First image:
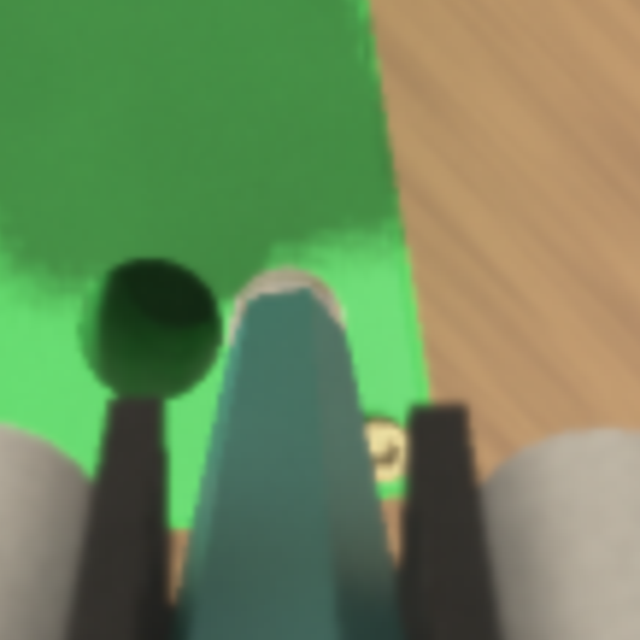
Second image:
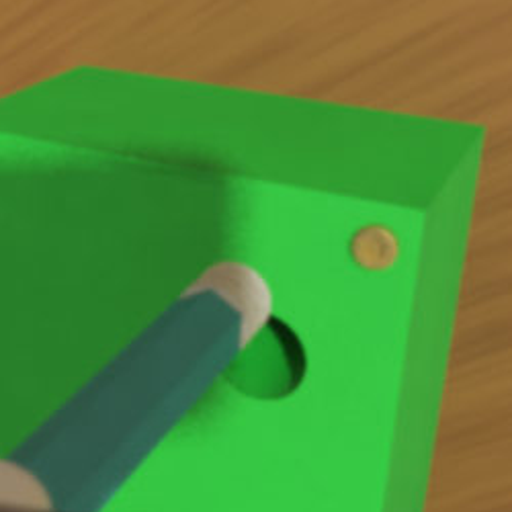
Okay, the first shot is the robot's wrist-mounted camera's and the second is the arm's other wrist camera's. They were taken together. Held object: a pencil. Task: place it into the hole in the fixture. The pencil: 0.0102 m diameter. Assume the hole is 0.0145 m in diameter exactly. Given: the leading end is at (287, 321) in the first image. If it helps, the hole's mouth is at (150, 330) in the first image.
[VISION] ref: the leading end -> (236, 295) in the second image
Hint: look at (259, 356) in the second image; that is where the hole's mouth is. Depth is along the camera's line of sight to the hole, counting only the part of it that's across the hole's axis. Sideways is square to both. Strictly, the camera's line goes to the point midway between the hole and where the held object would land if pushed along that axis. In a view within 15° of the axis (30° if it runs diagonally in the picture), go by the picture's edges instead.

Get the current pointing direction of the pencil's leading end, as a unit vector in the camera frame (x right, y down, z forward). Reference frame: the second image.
[0.43, -0.33, 0.84]
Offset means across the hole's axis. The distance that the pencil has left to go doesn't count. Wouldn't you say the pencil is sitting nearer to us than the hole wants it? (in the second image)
Yes
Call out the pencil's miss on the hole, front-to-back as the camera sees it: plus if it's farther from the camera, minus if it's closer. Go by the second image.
-11.3 mm
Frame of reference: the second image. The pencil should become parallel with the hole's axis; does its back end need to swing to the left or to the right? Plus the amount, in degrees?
0 degrees
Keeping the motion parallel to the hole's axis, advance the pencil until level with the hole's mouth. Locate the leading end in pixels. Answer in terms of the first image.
(287, 302)
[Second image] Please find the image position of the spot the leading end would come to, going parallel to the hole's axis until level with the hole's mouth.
(262, 268)
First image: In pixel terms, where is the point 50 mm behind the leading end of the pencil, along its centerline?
(285, 477)
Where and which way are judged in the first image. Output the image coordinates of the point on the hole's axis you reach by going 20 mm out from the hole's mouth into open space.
(128, 373)
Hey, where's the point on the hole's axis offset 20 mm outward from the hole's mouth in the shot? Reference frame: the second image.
(208, 418)
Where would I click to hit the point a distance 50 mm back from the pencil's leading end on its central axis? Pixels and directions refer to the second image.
(54, 483)
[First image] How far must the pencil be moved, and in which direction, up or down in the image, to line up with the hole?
2.8 mm down
